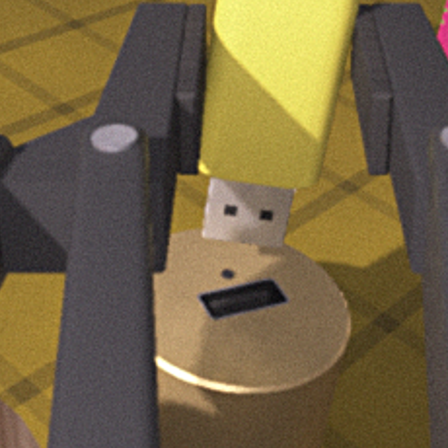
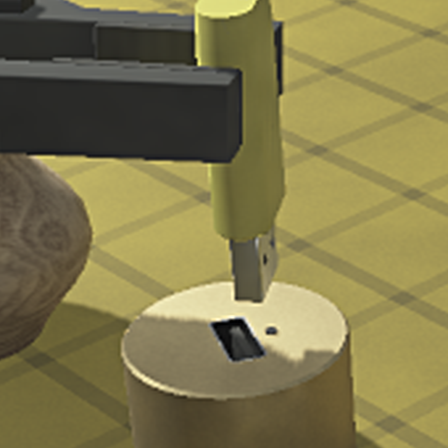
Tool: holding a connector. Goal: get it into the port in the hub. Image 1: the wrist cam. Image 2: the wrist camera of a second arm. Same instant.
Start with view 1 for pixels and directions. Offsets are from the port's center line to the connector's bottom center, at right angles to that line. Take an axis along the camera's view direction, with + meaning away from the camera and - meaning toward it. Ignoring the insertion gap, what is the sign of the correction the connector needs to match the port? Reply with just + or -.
-
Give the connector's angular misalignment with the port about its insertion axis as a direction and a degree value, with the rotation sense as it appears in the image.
clockwise 27.9 deg
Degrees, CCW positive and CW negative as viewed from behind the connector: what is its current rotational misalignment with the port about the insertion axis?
-27.9°
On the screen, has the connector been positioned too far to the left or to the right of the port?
It has been positioned too far to the left.
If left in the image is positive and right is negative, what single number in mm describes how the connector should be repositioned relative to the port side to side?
-2 mm
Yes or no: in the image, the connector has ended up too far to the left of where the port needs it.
Yes
